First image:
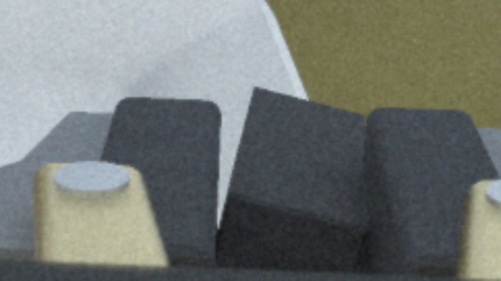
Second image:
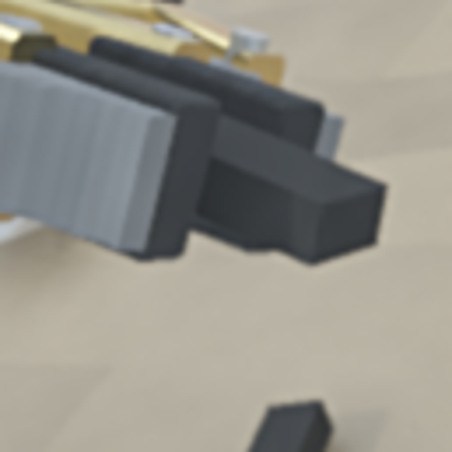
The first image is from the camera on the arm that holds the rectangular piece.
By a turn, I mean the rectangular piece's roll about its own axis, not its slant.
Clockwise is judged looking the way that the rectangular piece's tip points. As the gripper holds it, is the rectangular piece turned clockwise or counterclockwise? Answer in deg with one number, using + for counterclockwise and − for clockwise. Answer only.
-12
